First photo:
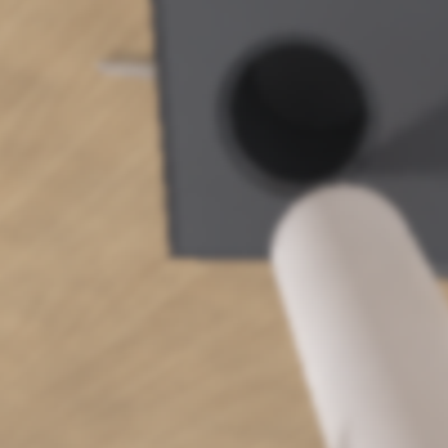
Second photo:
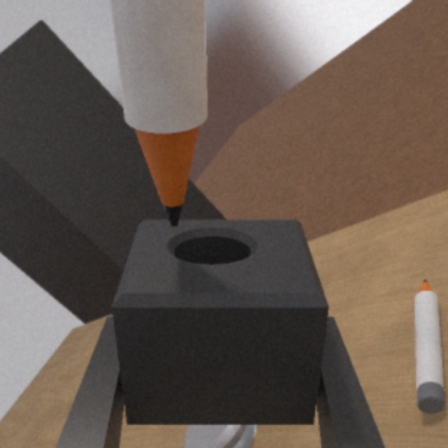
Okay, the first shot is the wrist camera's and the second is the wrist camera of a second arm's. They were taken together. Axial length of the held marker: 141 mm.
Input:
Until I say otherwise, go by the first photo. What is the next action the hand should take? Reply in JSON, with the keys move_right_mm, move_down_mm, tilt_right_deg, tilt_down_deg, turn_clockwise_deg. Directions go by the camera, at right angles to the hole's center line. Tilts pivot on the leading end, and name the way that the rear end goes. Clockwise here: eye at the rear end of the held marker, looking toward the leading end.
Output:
{"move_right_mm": -2.9, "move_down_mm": -9.2, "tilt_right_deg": -11, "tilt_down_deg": 0, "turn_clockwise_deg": 0}

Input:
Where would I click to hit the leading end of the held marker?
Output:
(317, 196)

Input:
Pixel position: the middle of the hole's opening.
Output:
(298, 118)

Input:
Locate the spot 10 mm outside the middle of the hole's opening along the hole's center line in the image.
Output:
(292, 135)

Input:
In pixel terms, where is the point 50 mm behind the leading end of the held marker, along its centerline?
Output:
(369, 318)

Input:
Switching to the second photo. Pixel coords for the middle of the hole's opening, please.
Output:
(212, 245)

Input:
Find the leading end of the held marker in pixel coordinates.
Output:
(174, 225)

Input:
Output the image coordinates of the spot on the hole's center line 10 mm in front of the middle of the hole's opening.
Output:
(211, 206)

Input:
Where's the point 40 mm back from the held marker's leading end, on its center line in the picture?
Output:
(161, 45)

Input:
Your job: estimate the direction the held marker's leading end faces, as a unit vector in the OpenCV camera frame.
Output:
[0.01, 0.71, 0.70]

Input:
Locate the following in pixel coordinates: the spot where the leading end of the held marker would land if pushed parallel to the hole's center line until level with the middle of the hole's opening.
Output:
(175, 249)

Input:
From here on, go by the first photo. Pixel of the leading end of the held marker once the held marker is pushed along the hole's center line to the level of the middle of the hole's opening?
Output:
(321, 183)

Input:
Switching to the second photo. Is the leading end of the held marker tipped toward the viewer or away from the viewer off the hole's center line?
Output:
away
